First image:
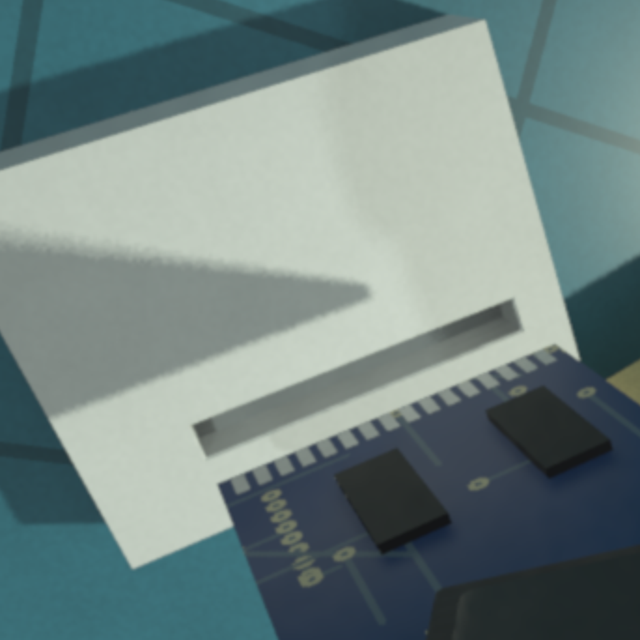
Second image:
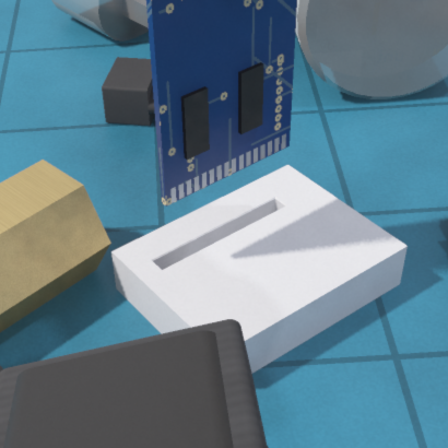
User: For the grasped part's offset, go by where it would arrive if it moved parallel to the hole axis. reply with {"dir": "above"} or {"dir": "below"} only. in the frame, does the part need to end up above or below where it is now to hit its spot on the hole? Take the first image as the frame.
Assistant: {"dir": "below"}

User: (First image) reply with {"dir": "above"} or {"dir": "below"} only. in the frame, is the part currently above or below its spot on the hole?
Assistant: {"dir": "above"}

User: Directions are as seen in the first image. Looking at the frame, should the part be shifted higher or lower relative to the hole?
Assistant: Lower

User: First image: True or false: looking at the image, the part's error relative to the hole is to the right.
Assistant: False
